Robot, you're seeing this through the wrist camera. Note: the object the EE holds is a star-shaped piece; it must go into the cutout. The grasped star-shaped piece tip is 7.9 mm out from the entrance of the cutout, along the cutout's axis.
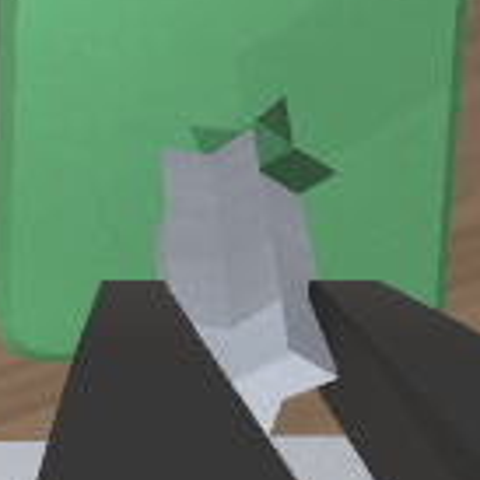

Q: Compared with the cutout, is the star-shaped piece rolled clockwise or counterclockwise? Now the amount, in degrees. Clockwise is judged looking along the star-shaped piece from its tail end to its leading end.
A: 0 degrees

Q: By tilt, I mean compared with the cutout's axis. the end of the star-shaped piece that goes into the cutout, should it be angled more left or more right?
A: left

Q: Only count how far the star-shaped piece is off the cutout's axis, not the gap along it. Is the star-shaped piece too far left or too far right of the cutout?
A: left

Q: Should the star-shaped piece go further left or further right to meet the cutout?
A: right

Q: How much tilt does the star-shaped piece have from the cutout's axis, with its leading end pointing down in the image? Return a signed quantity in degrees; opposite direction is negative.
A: -13

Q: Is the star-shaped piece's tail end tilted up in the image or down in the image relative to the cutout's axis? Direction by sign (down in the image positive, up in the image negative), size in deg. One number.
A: 13
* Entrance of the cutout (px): (255, 173)
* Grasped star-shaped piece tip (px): (221, 192)
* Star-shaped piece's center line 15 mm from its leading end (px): (233, 290)
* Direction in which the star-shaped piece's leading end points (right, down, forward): [0.15, -0.42, 0.89]
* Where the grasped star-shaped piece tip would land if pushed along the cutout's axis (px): (195, 168)
